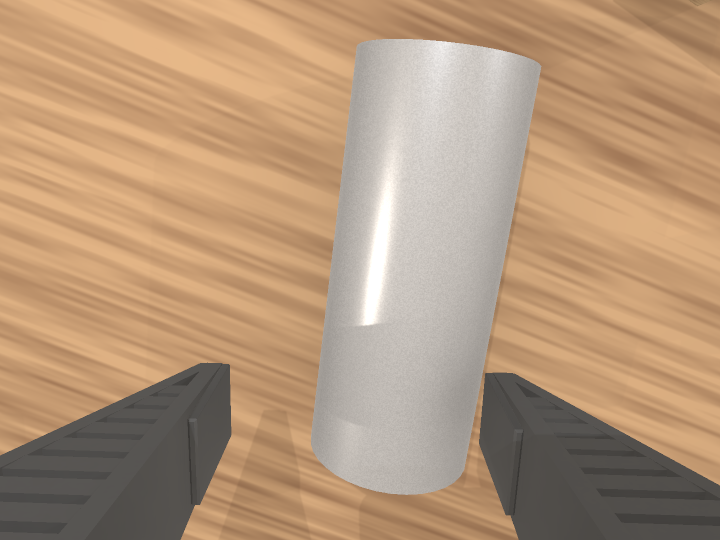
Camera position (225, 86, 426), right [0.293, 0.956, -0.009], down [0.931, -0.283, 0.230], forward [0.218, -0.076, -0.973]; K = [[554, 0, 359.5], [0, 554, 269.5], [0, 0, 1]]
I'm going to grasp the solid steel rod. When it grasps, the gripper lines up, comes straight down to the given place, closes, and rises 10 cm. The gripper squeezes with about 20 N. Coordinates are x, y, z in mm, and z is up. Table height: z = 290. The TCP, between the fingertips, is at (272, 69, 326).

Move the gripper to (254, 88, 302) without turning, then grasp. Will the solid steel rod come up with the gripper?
Yes.
